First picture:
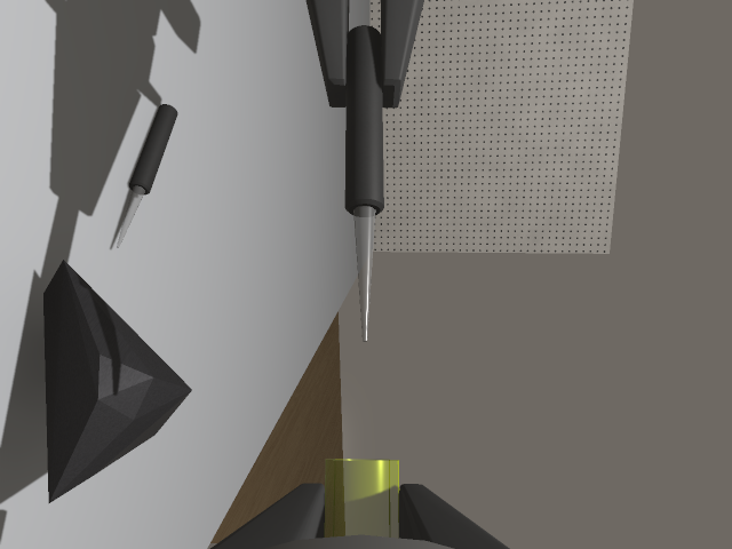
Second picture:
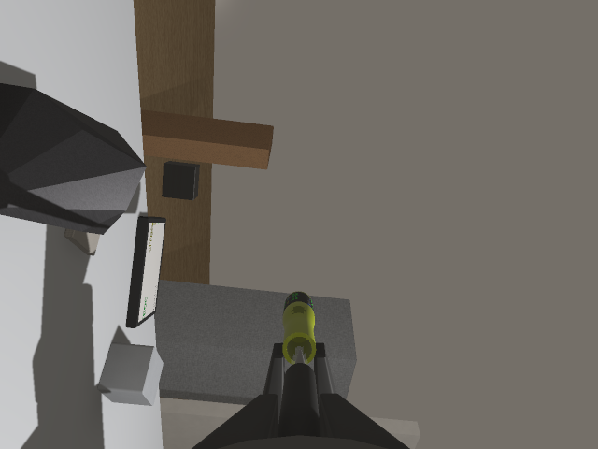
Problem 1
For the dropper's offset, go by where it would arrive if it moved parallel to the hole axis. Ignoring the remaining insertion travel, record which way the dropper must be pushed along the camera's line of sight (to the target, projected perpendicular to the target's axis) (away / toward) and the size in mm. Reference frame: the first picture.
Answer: Toward, 7.1 mm
